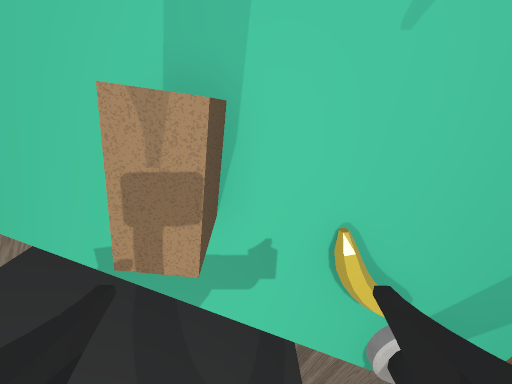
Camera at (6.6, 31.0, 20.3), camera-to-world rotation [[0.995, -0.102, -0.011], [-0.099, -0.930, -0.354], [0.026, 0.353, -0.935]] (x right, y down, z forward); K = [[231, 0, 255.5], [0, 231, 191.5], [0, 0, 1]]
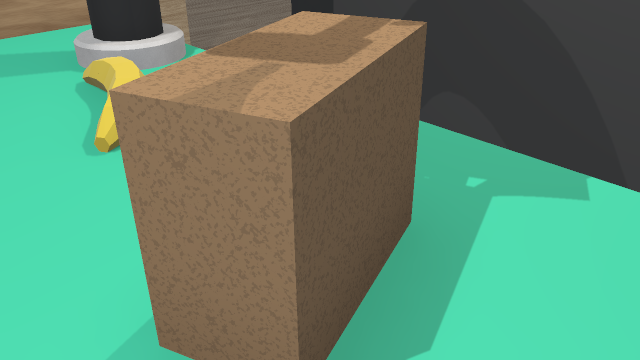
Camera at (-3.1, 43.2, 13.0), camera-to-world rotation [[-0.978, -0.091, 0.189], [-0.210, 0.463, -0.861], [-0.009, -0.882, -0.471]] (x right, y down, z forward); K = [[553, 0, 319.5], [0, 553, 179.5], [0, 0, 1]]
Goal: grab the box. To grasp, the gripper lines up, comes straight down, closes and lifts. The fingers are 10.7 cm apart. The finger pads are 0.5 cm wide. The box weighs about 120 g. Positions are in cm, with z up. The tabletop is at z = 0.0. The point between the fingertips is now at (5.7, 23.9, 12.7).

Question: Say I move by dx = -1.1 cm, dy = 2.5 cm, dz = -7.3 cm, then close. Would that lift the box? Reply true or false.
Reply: false

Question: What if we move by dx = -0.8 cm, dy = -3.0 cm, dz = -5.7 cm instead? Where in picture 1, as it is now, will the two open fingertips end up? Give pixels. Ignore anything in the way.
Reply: (163, 262) and (317, 263)

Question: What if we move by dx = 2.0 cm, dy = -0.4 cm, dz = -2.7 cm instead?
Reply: (184, 252) and (385, 253)

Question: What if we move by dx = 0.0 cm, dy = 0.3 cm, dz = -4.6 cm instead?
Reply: (156, 226) and (335, 228)

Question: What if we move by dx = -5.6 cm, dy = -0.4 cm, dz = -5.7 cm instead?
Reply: (78, 236) and (244, 237)

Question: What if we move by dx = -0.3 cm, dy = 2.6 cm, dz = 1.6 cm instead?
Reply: (50, 263) and (397, 265)

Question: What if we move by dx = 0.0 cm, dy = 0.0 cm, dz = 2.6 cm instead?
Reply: (67, 354) and (415, 352)

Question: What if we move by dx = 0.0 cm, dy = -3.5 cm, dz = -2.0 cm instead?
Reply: (155, 311) and (350, 311)

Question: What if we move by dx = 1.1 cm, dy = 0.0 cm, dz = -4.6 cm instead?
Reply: (175, 228) and (352, 230)
